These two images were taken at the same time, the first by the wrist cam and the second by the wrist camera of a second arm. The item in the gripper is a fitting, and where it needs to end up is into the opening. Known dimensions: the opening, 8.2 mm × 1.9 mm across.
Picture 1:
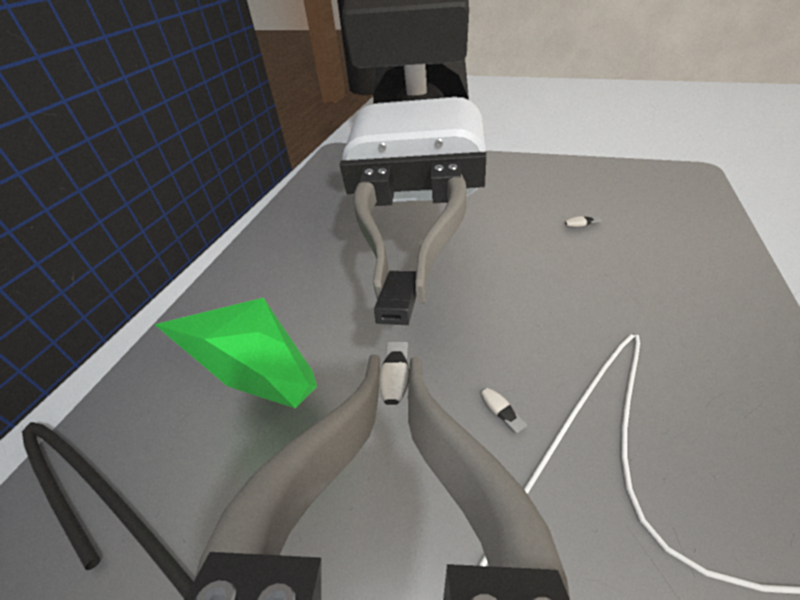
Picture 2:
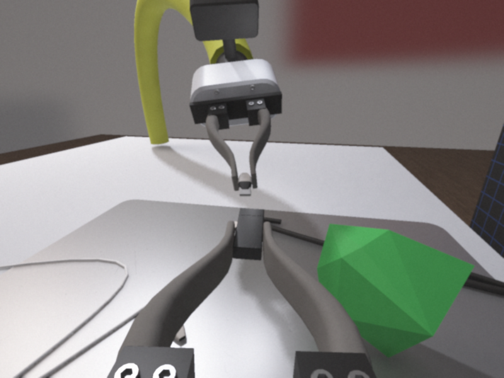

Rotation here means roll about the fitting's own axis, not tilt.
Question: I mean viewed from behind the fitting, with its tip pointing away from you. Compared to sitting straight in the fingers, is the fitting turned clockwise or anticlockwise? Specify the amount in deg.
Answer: 7 degrees anticlockwise
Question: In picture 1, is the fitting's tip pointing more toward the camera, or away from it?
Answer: away
